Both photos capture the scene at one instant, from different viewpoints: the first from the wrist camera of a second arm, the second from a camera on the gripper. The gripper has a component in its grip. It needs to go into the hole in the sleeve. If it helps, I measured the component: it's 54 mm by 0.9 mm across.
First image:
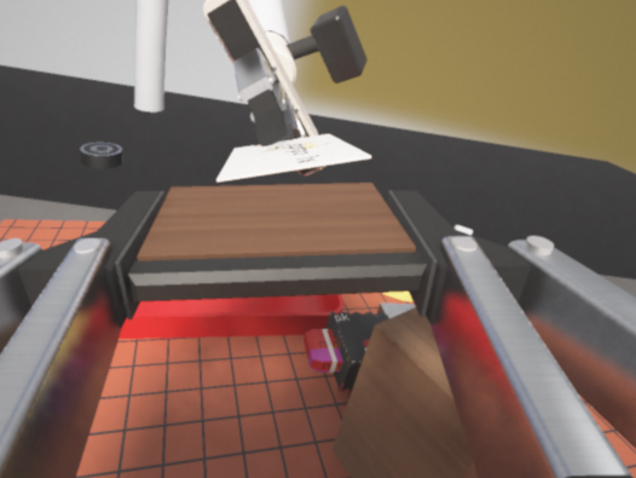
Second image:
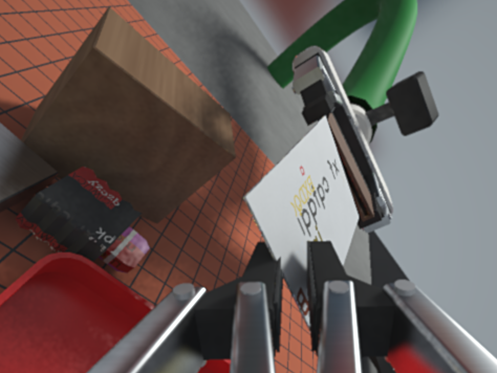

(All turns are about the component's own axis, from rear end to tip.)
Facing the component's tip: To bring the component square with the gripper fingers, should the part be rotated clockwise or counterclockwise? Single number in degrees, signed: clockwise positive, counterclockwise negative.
-22
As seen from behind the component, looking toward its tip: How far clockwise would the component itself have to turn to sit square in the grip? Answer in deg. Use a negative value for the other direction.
+22
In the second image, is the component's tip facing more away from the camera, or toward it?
away
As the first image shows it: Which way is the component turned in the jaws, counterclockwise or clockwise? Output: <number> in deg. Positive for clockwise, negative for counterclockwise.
+22
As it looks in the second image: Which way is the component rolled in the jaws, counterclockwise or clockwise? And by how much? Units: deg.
counterclockwise, 22 degrees
